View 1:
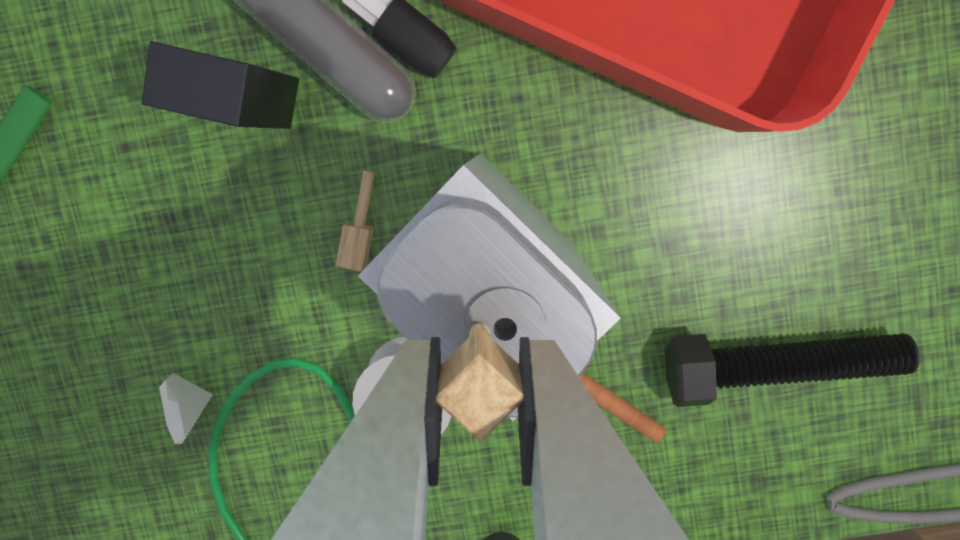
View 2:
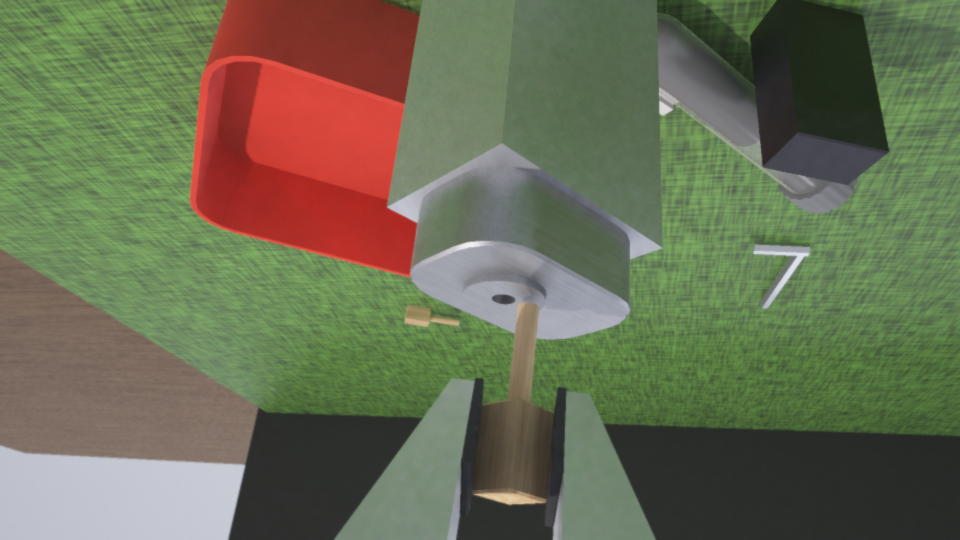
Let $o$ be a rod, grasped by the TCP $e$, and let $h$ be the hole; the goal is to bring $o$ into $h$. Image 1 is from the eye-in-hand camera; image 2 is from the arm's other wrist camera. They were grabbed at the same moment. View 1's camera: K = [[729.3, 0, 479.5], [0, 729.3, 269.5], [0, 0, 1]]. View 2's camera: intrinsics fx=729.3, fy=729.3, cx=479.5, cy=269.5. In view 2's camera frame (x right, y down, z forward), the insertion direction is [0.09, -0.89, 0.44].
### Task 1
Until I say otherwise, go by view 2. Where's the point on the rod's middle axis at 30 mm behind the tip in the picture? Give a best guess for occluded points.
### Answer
[513, 453]
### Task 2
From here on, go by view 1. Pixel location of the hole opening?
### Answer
[505, 329]
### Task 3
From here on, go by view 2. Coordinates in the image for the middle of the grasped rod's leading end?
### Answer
[528, 306]
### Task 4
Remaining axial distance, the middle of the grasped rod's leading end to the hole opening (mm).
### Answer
1 mm
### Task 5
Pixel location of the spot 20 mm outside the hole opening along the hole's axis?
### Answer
[495, 393]
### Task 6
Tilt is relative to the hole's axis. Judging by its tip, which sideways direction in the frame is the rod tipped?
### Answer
Right
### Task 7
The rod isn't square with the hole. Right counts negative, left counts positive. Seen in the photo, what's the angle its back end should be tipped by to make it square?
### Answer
-2°
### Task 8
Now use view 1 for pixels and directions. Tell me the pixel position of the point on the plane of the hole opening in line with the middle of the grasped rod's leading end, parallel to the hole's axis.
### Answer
[480, 331]
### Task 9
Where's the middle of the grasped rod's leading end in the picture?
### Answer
[479, 333]
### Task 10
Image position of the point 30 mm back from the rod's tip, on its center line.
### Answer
[479, 382]
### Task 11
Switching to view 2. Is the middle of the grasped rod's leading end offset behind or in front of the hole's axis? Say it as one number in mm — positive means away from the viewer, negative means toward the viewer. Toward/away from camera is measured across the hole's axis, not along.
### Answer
-1
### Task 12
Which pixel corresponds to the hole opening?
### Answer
[503, 299]
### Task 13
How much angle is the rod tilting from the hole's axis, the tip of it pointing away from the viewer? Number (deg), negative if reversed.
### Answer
0
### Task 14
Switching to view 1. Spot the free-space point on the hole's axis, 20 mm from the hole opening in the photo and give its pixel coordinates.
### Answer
[505, 358]
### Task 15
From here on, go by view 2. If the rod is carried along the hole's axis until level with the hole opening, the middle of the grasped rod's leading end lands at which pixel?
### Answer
[528, 300]
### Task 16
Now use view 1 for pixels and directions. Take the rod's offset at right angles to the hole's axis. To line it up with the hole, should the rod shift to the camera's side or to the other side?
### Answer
the camera's side
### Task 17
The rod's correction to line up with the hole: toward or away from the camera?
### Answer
Toward
